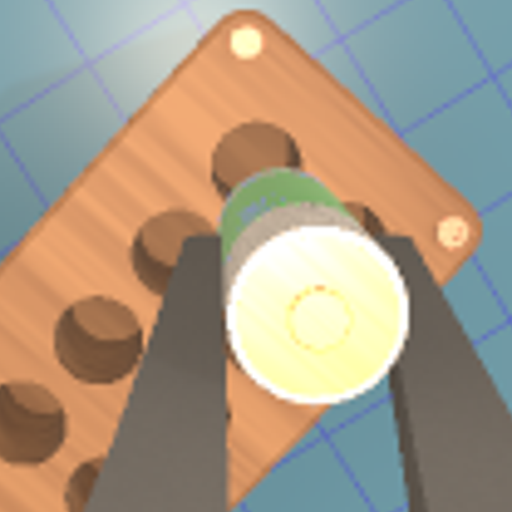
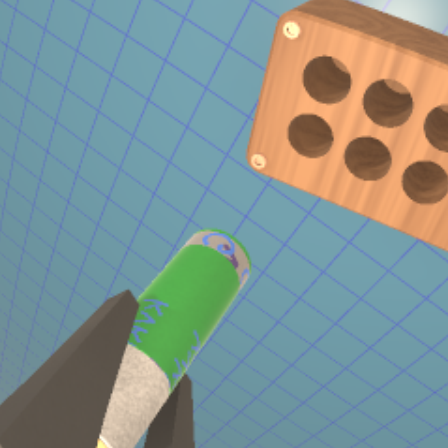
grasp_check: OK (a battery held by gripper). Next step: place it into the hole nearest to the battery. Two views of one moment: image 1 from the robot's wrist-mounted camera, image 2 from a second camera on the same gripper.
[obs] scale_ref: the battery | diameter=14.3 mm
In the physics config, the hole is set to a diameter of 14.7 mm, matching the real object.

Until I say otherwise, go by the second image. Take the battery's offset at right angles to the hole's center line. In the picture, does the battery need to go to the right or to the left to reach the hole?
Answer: It needs to go to the left.
